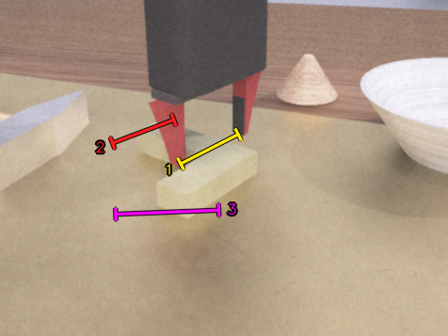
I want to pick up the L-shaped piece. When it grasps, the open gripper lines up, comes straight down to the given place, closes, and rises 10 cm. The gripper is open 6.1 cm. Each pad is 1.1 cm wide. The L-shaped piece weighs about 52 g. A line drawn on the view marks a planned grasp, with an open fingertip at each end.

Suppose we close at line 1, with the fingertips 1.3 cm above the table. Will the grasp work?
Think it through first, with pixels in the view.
Open fingertips: [180, 163] and [238, 134]
Way in: clear.
The fingers overlap it by 0.4 cm from their tips.
Width at the pads: 2.5 cm
Once gripped, the pads press on it head-on.
Weight: about 52 g
Center of mass: [195, 162], 1.3 cm horizontally from the middle of where it's gripped
The pads can hold that.
Answer: Yes
